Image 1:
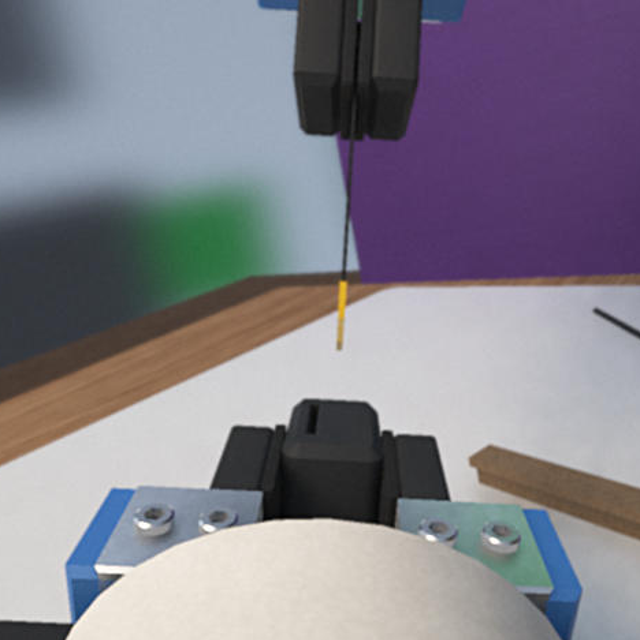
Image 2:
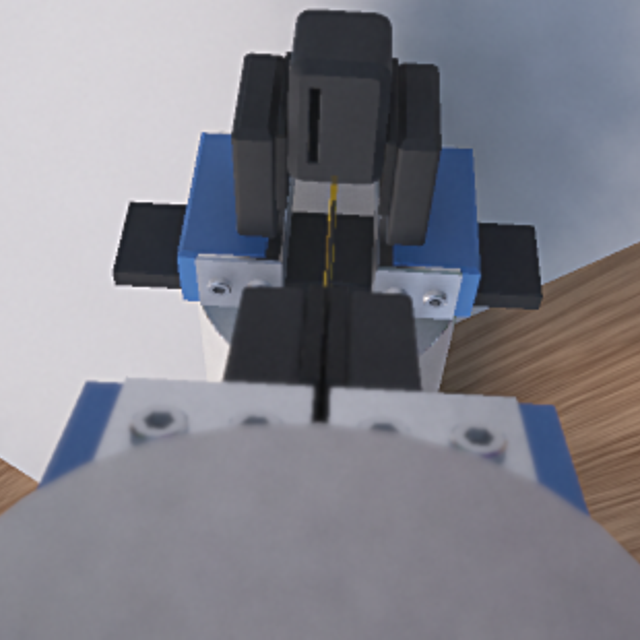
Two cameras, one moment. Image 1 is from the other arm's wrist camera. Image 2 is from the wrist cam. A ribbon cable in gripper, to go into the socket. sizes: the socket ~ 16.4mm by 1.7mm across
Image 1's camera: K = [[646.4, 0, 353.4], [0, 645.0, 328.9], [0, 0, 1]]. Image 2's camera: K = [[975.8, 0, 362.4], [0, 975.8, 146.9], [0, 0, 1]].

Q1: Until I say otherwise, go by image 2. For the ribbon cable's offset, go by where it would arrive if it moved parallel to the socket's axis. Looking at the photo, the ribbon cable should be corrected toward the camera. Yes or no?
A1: Yes
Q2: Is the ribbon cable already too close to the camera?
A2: No
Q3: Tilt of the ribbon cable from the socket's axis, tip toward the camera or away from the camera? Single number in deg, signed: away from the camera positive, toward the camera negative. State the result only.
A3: 19
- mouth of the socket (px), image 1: [313, 417]
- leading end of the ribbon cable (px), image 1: [339, 346]
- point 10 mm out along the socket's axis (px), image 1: [315, 366]
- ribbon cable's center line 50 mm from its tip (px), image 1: [355, 76]
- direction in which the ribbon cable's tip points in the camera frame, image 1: [-0.06, 0.99, -0.12]
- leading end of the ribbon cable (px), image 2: [332, 219]
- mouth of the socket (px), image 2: [314, 127]
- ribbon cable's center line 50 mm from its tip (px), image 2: [321, 395]
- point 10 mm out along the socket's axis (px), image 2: [310, 164]
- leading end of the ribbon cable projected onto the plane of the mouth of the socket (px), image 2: [336, 157]
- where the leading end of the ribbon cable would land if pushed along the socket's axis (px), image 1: [334, 431]
